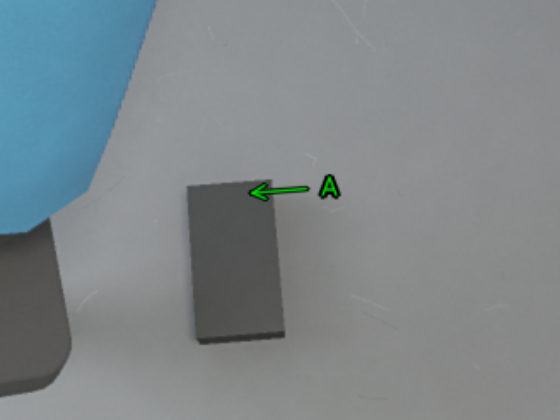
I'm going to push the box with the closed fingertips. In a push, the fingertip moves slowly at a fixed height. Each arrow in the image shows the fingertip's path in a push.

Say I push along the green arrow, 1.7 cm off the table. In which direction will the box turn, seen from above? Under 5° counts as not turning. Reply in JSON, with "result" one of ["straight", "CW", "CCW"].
{"result": "CCW"}
